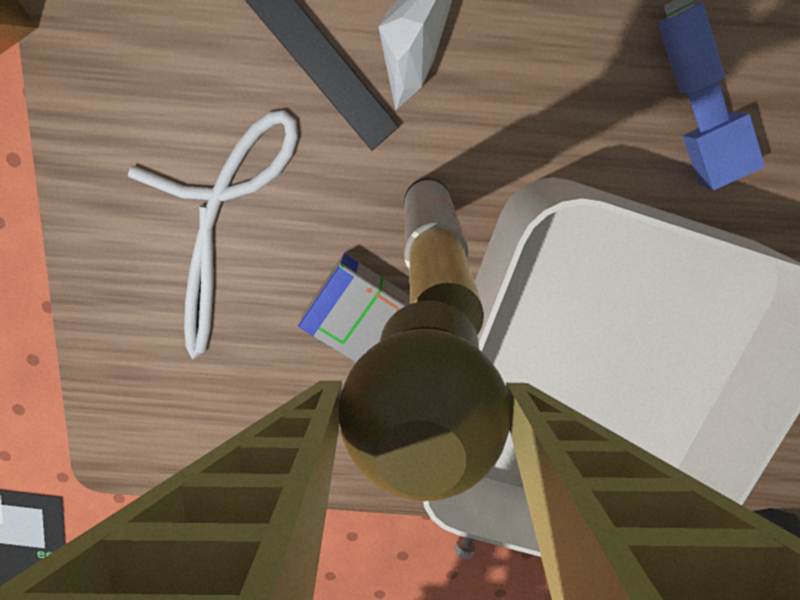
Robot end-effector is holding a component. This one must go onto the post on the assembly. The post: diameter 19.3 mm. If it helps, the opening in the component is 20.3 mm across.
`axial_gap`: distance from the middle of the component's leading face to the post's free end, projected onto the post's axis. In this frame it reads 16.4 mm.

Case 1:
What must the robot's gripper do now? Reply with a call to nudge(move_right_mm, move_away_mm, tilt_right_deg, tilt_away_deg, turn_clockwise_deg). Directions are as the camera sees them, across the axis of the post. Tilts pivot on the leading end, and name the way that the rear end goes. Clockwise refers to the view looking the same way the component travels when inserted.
nudge(5.4, -0.1, 4, 0, 0)
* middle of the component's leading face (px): [429, 346]
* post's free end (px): [447, 317]
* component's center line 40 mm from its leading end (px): [422, 441]
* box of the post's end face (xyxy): [410, 282, 483, 350]
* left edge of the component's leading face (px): [380, 351]
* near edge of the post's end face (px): [443, 283]
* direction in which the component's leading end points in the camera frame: [0.08, -0.35, 0.93]
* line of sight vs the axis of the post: 22 degrees
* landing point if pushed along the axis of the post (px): [426, 320]
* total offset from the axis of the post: 5.4 mm
